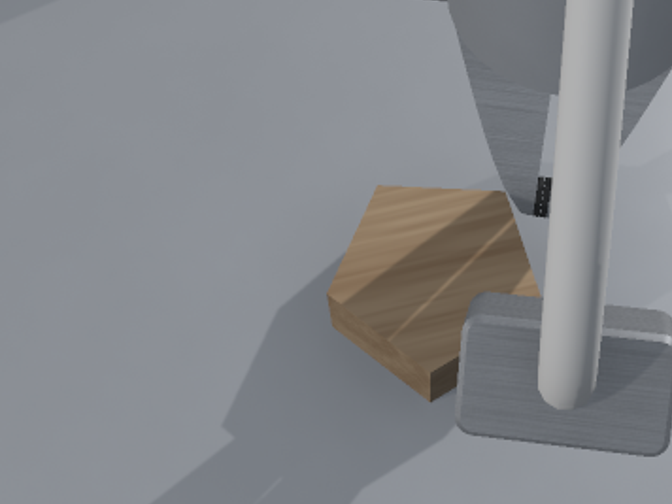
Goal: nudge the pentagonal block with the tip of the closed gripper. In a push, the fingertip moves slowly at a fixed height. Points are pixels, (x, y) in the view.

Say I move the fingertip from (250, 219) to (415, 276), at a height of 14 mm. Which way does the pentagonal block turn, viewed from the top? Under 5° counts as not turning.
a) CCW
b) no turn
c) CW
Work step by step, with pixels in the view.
In the view, it goes mostly right.
The center of mass is at (436, 285).
The push's line passes through the center of mass.
Pushing right, through the center of mass, slides it with almost no turn.
Answer: b
